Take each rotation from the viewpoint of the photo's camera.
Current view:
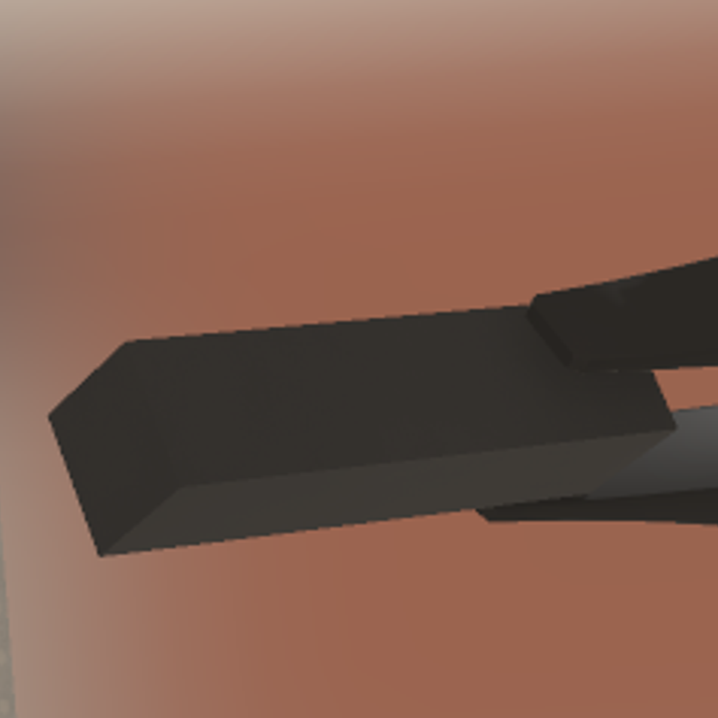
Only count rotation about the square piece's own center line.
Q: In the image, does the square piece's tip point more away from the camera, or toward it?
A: toward
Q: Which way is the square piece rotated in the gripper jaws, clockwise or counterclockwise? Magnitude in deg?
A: clockwise, 19°
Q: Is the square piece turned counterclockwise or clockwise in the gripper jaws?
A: clockwise
